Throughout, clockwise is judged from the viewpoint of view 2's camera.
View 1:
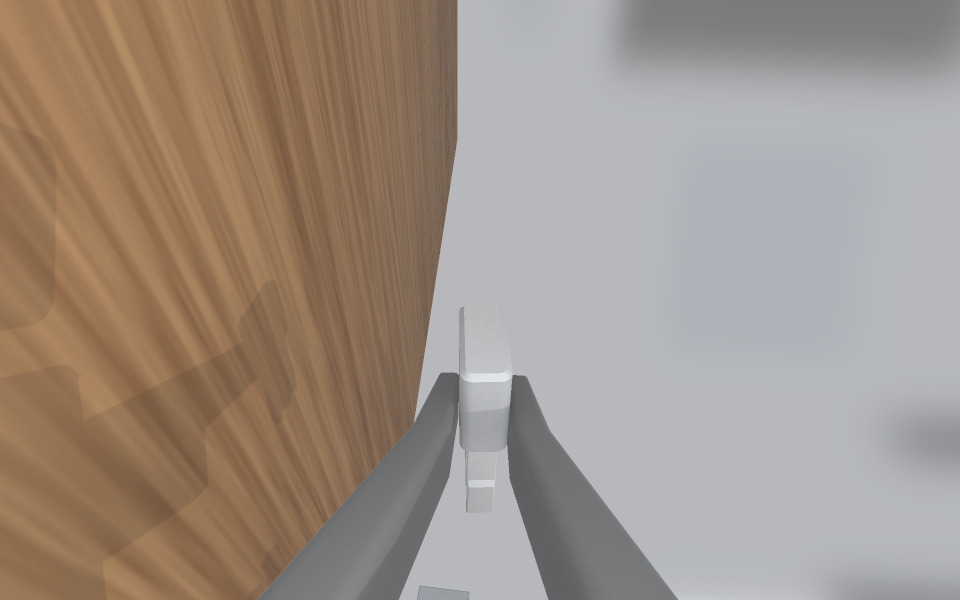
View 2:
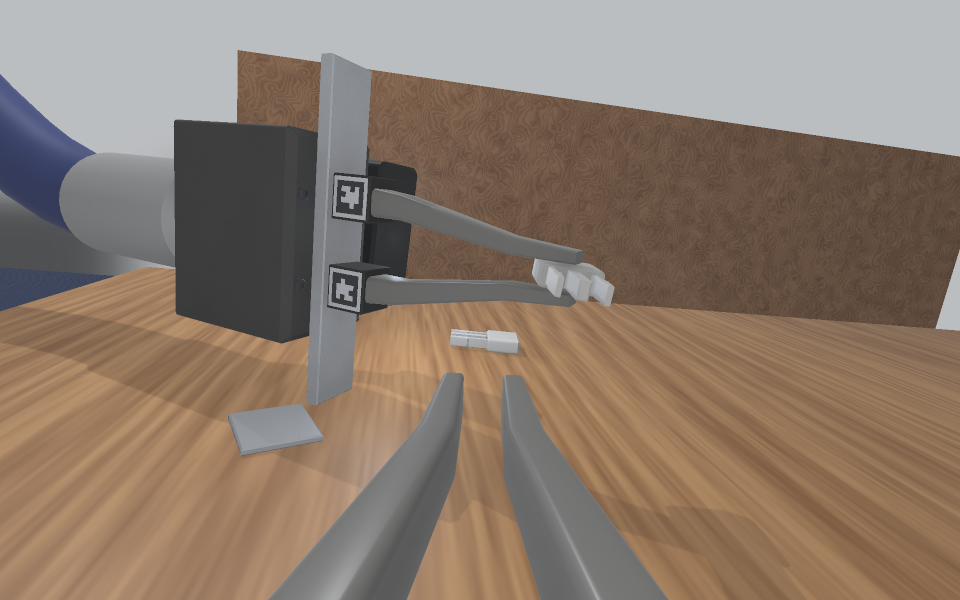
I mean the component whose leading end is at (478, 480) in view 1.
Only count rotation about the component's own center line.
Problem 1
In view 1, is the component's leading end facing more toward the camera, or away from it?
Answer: Away
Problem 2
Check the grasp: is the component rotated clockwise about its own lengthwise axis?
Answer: Yes
